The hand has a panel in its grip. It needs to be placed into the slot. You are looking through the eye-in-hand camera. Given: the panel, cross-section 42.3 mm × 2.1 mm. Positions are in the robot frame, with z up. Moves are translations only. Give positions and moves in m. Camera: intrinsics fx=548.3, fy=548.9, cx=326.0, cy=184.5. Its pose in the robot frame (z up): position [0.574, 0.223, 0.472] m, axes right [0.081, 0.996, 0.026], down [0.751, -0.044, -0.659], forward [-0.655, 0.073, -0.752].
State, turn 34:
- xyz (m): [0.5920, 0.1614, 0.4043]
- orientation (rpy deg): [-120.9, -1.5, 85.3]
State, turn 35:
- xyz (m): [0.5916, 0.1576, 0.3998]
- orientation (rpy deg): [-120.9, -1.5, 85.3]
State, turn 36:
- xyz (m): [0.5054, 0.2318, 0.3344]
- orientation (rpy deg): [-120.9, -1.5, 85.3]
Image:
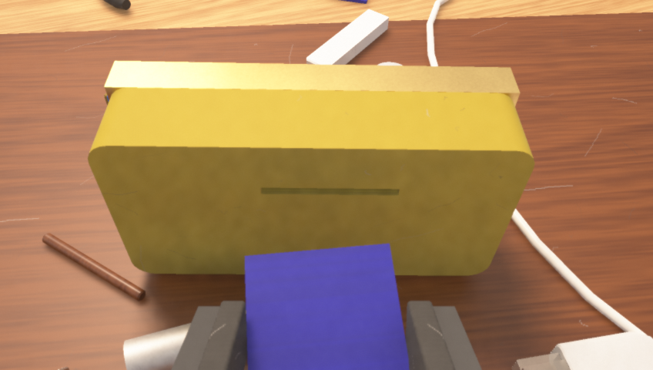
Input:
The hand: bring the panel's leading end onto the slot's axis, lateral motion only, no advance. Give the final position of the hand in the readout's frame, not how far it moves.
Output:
[0.5057, 0.2356, 0.3378]
